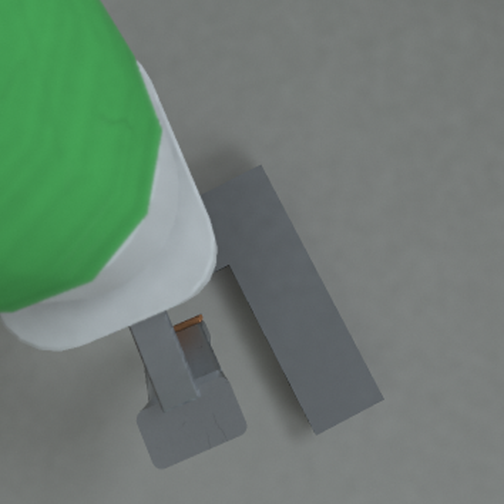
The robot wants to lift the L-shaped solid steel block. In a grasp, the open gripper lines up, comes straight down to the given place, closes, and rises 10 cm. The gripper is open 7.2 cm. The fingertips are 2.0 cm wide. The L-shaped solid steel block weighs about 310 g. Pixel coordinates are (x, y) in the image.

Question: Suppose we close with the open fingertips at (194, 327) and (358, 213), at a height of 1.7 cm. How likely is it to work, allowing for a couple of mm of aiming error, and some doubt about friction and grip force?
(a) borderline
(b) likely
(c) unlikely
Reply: c
